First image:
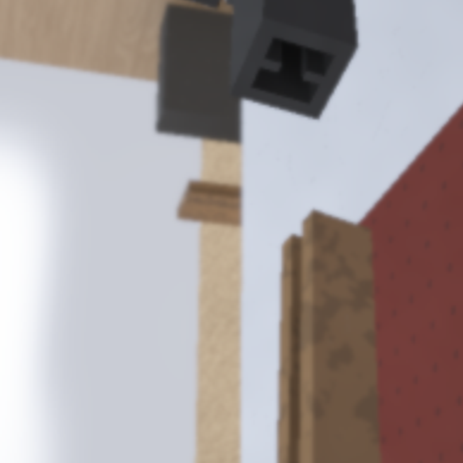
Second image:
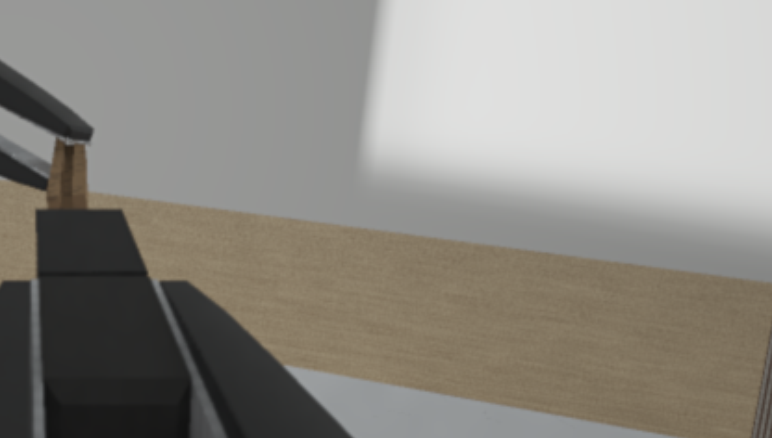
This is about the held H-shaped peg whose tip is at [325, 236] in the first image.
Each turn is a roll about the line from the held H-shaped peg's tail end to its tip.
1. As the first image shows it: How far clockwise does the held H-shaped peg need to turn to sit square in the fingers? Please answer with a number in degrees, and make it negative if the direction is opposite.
-26
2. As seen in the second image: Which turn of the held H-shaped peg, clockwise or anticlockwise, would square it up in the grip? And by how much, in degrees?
Clockwise, 26°
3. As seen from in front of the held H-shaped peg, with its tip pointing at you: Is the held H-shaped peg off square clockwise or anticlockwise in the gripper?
Anticlockwise
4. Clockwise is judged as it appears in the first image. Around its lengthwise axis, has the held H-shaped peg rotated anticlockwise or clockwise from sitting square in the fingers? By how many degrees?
Clockwise, 26°
